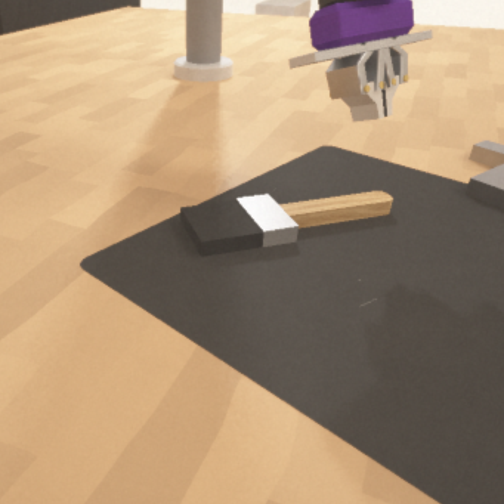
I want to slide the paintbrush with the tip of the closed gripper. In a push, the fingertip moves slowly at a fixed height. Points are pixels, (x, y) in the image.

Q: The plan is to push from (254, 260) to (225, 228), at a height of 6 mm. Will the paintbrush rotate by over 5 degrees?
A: Yes
